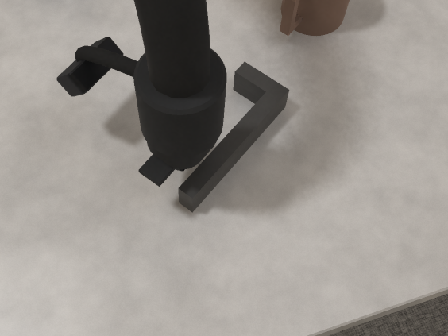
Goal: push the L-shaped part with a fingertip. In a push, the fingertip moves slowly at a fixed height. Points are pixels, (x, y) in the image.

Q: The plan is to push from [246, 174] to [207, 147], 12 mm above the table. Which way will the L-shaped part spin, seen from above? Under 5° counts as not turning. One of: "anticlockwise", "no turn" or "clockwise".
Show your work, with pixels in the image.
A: In the image, it goes mostly left.
The center of mass is at [239, 132].
The push's line passes below the center of mass.
Pushing left, below the center of mass, turns it clockwise.
Answer: clockwise
